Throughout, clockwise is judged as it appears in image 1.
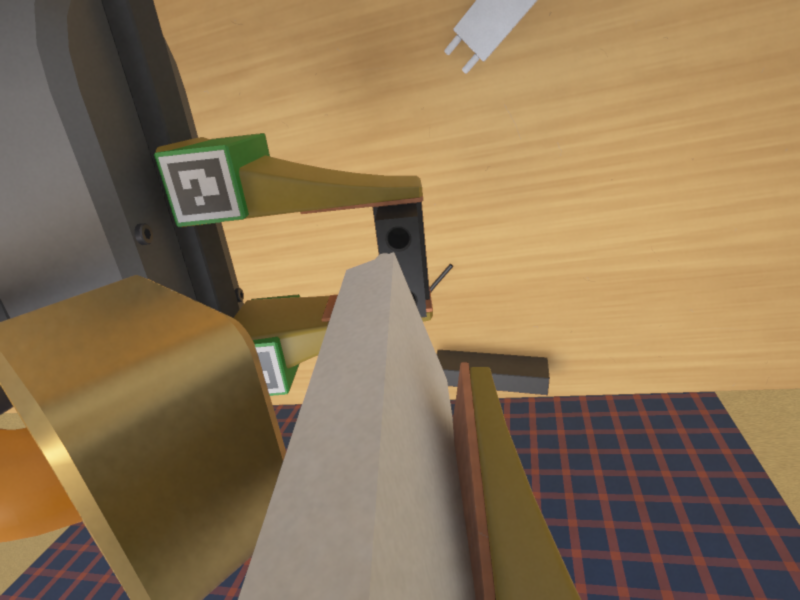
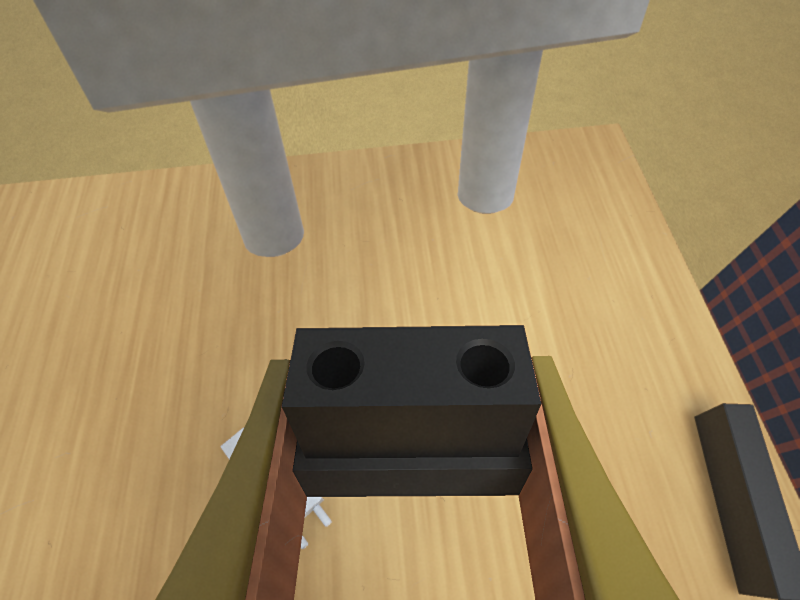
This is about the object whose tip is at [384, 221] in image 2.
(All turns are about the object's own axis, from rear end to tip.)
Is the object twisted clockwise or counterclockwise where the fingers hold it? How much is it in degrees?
Counterclockwise, 20°
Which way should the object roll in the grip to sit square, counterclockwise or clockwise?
Clockwise
